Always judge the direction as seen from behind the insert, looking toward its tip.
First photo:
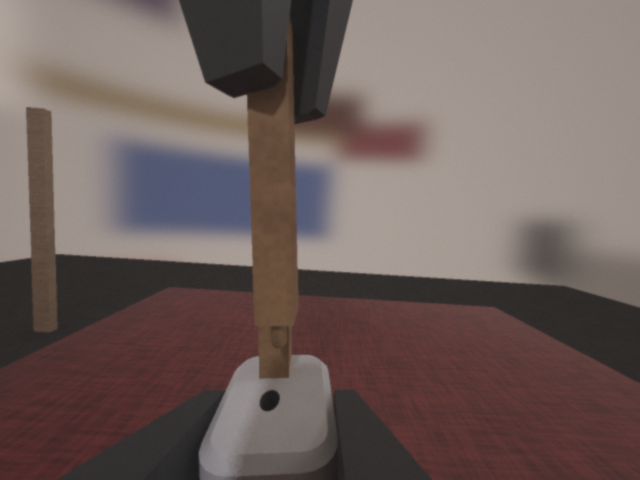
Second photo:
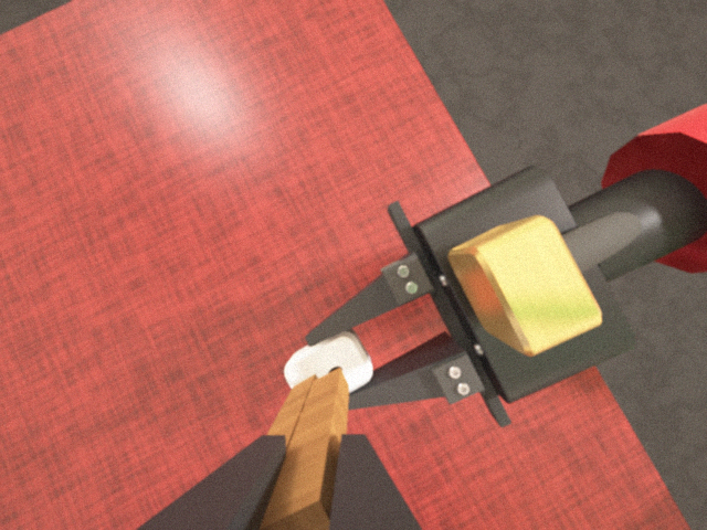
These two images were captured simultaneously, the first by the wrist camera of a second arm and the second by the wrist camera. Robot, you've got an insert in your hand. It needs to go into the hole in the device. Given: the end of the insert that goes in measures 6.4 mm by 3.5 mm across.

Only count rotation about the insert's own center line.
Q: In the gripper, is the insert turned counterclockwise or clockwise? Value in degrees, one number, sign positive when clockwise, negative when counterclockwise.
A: -26
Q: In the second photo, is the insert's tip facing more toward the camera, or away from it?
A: away
